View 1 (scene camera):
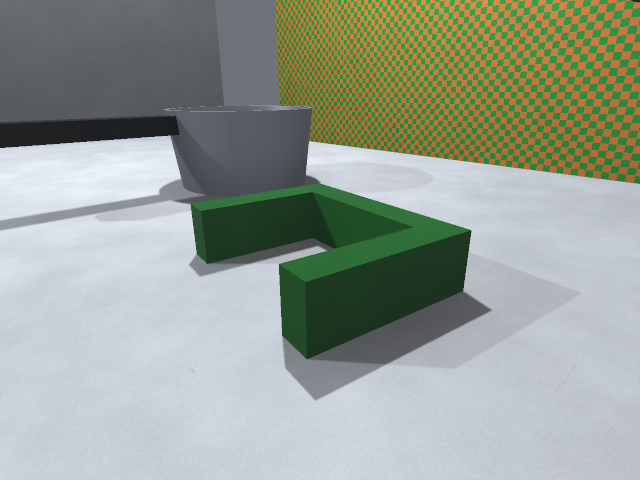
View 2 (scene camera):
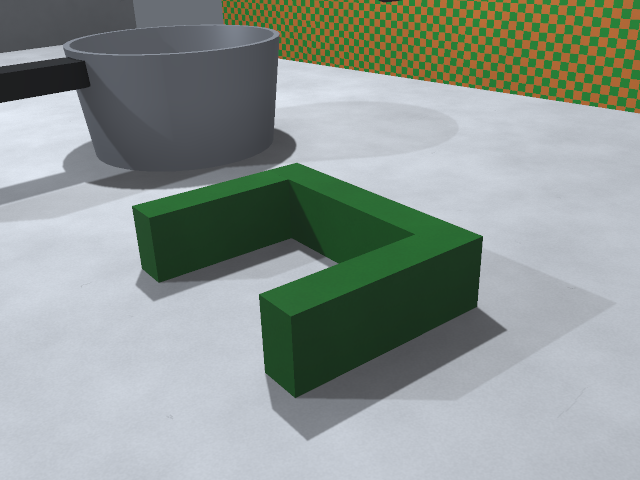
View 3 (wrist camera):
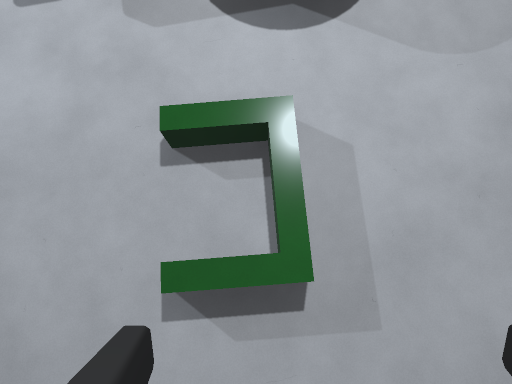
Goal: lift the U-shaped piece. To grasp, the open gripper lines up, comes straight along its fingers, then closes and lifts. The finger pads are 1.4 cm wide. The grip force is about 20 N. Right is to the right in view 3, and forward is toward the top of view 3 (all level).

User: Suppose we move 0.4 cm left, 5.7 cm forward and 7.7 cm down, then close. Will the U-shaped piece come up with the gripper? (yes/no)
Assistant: no

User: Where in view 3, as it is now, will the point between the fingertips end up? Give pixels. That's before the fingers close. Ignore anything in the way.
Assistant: (287, 200)

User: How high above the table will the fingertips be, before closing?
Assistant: 3.2 cm
